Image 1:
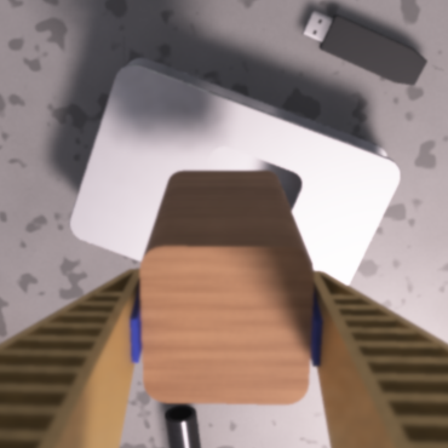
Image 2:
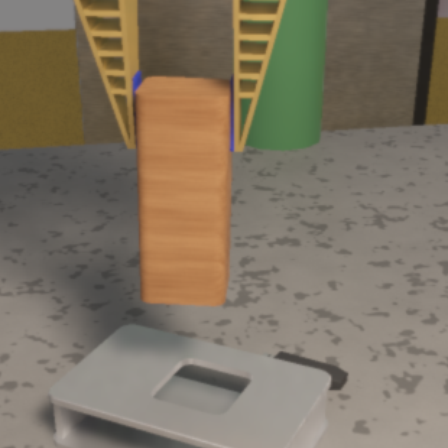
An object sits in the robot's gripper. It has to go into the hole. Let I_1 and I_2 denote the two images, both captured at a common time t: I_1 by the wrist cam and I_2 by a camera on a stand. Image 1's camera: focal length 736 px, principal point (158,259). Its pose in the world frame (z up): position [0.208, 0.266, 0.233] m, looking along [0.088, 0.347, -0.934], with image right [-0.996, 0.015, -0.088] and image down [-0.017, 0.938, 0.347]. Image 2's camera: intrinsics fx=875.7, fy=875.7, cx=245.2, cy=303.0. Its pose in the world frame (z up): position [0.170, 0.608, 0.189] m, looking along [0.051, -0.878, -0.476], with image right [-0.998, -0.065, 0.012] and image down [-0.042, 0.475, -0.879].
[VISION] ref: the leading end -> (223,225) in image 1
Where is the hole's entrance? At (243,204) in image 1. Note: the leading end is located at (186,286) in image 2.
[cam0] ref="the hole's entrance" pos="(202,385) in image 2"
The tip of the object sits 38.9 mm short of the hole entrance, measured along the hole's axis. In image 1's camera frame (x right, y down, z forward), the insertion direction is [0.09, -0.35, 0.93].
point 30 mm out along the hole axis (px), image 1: (245,233)
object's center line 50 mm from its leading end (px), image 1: (224,286)
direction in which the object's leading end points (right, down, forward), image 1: [0.08, -0.30, 0.95]
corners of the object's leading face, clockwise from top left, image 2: (151,268), (230,272), (224,306), (138,302)
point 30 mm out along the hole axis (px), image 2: (202,316)
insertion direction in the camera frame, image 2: [-0.01, 0.88, 0.48]
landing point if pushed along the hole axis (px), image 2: (188,376)
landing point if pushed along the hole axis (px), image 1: (223,188)
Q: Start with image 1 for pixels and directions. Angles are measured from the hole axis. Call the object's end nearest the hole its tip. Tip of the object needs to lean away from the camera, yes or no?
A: No
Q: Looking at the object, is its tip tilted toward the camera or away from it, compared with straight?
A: away
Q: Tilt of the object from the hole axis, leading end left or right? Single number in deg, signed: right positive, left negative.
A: -1
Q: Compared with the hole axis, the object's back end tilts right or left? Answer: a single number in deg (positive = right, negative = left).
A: 1
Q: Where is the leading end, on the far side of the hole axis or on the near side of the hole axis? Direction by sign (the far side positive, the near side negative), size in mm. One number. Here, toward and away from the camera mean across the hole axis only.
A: -5.6
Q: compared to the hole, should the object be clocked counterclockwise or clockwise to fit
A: clockwise
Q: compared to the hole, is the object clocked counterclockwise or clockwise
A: counterclockwise
